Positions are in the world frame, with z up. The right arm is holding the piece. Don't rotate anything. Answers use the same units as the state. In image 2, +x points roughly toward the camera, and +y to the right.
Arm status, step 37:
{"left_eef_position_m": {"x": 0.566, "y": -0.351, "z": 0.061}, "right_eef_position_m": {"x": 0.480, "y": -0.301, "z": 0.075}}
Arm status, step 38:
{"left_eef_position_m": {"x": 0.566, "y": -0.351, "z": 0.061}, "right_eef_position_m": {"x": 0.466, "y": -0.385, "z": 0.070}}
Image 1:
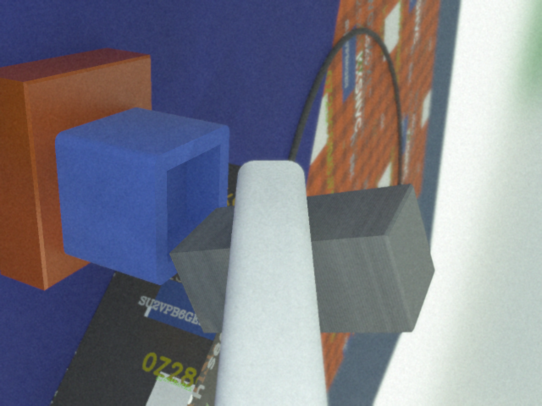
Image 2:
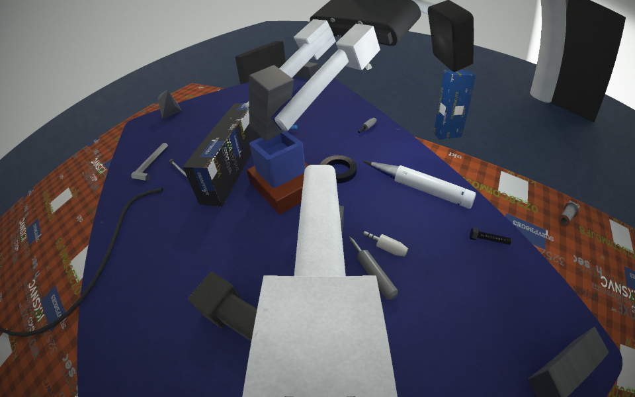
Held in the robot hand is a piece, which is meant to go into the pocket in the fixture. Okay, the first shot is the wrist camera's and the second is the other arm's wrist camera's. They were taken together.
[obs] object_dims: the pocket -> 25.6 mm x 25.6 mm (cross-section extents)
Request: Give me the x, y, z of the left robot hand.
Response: {"x": 0.566, "y": -0.351, "z": 0.061}
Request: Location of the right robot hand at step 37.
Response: {"x": 0.480, "y": -0.301, "z": 0.075}
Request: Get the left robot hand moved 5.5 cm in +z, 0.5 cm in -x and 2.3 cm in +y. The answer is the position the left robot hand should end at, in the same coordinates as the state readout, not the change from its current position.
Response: {"x": 0.561, "y": -0.328, "z": 0.116}
